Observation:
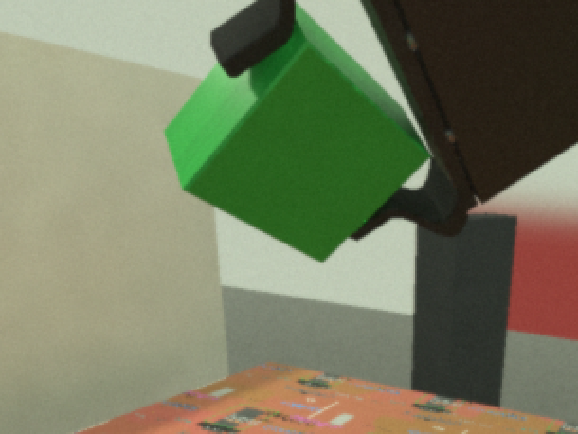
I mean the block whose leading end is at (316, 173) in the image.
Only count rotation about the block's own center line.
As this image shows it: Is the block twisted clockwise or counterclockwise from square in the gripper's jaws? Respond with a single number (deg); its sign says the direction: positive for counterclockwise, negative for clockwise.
17
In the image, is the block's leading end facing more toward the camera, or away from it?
toward
